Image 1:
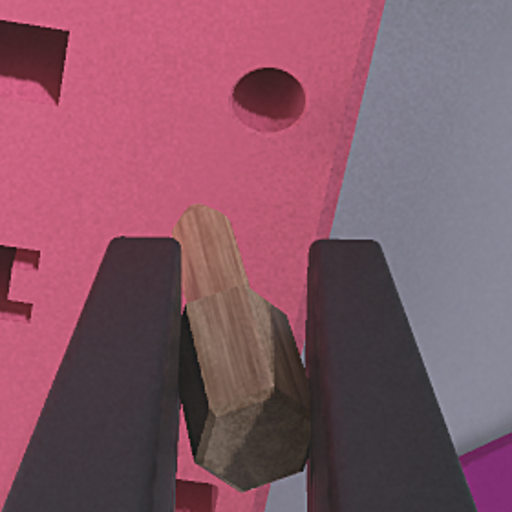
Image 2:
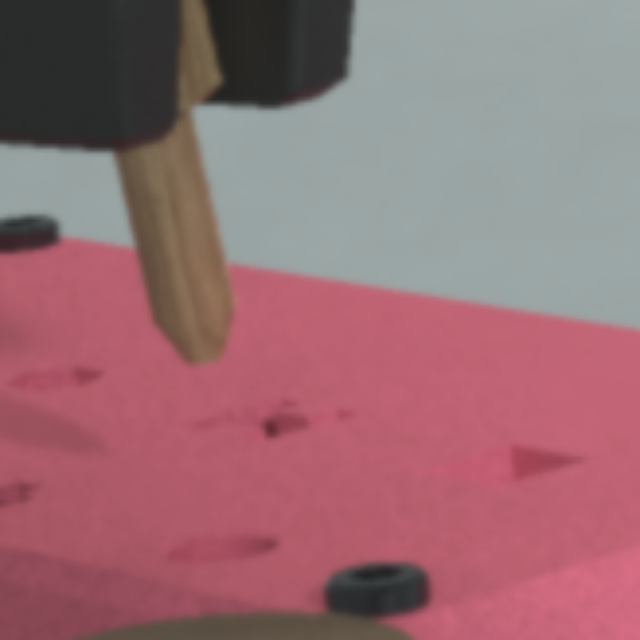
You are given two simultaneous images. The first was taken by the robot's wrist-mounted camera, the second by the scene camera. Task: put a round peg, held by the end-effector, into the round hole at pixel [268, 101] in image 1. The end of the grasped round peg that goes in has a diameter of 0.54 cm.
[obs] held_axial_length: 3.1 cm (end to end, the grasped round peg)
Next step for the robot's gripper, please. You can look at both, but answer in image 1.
Tilt the round peg's back end 10.4° left, pivoting on its tip. Move the round peg 6.2 mm right and 6.1 mm toward the camera. Then push it straight in.
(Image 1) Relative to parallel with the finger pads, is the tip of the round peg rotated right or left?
Left
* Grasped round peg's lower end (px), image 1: (196,215)
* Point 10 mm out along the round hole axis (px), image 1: (269,156)
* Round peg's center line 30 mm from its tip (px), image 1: (256,437)
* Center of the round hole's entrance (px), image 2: (221,547)
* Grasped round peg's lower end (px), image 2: (204,357)
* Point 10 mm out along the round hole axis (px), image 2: (206,391)
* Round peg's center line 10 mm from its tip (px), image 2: (171,212)
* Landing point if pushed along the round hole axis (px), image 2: (219,513)
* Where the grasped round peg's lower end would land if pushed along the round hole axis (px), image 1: (200,156)
